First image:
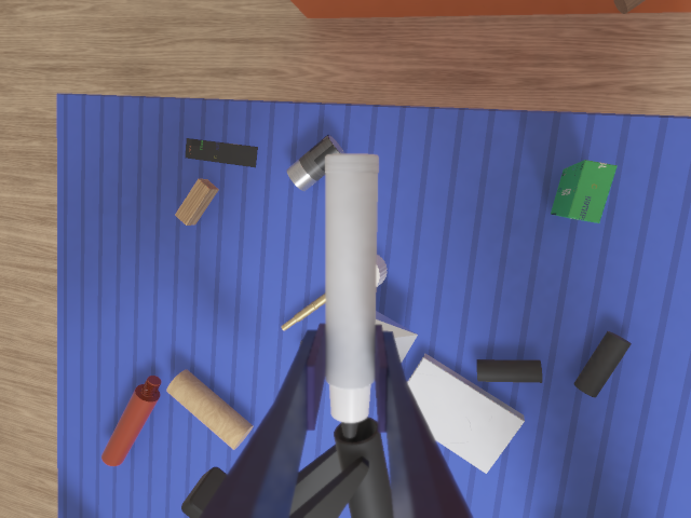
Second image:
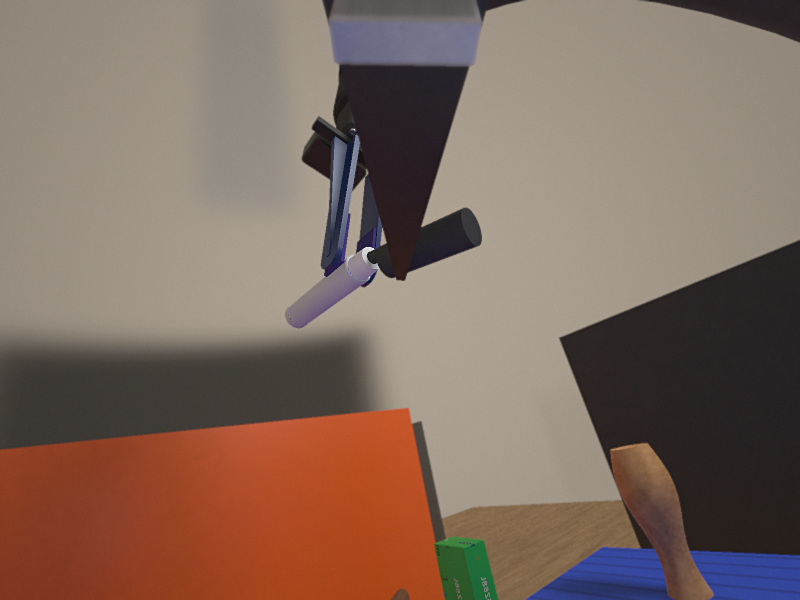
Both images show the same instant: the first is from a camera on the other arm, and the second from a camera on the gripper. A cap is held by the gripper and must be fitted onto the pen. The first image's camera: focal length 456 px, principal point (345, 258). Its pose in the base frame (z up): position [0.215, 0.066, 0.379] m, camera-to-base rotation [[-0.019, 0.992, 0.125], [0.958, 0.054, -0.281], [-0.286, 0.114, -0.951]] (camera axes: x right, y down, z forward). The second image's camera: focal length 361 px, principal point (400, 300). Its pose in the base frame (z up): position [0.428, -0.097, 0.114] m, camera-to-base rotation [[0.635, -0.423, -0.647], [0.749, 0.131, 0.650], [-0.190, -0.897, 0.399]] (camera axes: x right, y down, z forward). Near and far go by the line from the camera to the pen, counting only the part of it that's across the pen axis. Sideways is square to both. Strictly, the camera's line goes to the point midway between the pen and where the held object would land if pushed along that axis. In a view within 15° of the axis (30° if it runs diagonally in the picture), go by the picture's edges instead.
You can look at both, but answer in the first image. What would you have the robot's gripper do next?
Swing the cap's back end 11° left and 4° toward the camera, pivoting on its leading end. Shift the cap 2.6 mm left and 8.0 mm toward the camera. Then guide it straight on.
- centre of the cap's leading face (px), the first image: (356, 429)
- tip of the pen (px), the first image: (349, 434)
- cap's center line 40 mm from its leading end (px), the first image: (372, 512)
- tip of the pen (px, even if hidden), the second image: (381, 250)
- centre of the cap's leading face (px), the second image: (387, 261)
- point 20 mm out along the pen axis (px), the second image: (405, 232)
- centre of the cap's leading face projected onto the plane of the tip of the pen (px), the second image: (384, 264)
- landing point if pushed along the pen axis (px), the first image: (356, 423)
